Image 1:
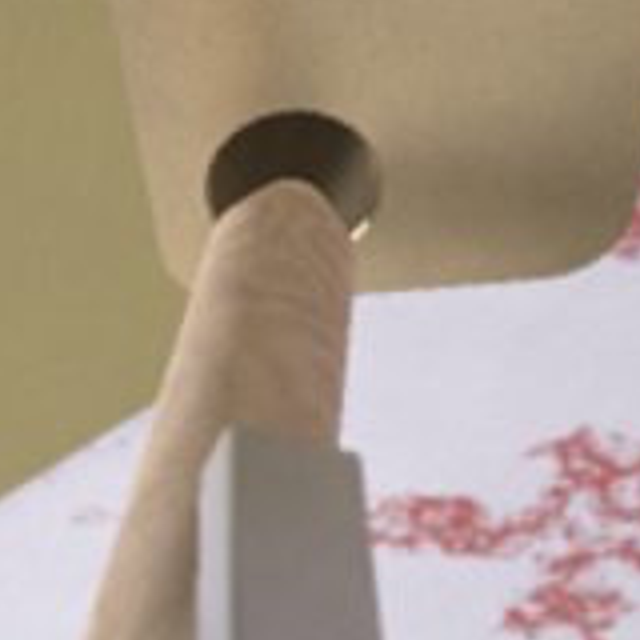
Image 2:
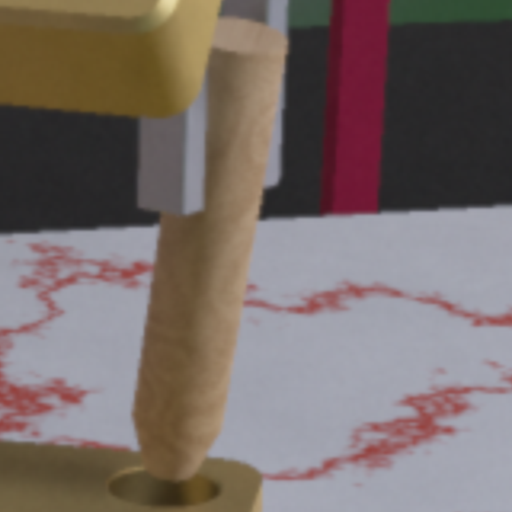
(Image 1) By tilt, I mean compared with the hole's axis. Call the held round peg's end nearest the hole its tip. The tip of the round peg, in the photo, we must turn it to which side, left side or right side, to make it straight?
left

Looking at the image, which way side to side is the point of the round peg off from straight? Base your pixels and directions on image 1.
Right

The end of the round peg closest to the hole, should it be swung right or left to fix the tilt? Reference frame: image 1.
It should be swung left.

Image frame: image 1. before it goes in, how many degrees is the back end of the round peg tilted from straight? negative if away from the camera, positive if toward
+8.0°

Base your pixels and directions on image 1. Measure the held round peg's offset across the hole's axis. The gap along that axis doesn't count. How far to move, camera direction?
1.5 mm toward the camera.

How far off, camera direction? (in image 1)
1.5 mm too far from the camera.

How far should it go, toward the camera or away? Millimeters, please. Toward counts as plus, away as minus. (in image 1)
+1.5 mm
